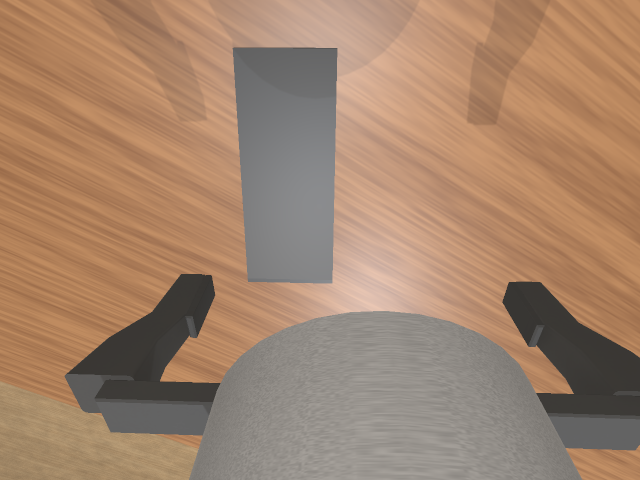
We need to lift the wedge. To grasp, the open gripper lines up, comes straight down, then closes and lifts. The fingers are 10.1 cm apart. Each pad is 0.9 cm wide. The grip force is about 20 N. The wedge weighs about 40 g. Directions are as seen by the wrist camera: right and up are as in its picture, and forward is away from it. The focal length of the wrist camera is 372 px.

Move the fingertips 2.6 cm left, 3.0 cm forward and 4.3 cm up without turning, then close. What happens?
It's held firmly, and lifts cleanly.

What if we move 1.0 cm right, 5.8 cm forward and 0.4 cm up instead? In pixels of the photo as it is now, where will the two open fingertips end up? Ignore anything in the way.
[265, 262] and [466, 266]

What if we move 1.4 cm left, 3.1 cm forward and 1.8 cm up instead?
[202, 234] and [435, 239]

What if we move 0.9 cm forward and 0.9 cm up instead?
[220, 258] and [492, 264]

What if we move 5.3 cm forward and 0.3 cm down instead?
[244, 277] and [450, 281]

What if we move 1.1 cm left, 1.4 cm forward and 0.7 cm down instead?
[195, 297] and [457, 304]

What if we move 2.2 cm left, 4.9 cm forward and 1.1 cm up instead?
[197, 249] and [407, 254]

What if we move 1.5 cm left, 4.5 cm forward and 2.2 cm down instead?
[209, 319] and [425, 325]

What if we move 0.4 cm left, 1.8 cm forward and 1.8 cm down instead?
[215, 325] and [471, 331]
